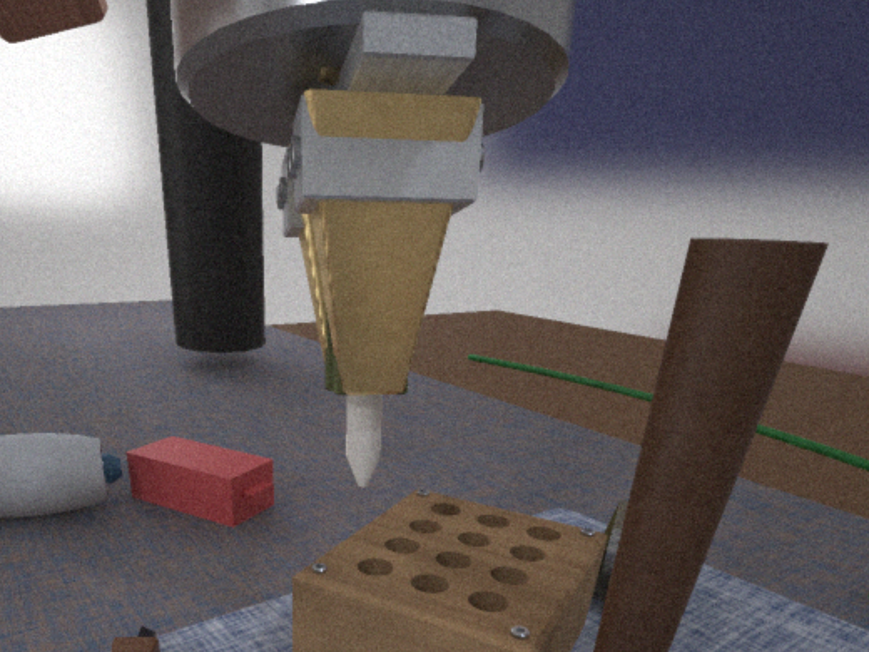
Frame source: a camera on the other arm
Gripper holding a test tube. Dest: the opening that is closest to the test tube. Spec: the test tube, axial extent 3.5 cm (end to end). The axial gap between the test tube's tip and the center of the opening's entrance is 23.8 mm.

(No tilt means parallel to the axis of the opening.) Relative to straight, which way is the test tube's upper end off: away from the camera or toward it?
Its upper end is off away from the camera.

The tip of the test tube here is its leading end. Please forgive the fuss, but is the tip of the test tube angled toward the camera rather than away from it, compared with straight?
Yes
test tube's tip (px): [362, 486]
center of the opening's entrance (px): [375, 566]
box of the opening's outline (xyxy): [357, 558, 394, 575]
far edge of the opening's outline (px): [375, 558]
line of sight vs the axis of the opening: 62°
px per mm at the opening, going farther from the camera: 1.7
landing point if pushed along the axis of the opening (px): [358, 565]
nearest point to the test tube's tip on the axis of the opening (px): [380, 487]
